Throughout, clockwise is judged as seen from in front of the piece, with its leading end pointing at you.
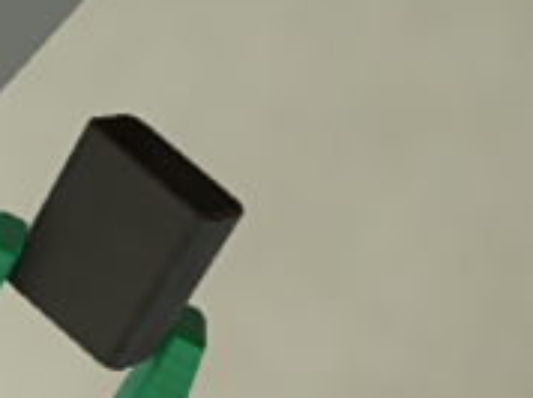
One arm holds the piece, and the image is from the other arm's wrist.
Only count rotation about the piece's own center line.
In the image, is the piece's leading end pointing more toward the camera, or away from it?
Toward
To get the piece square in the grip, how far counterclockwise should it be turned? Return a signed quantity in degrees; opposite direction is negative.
31
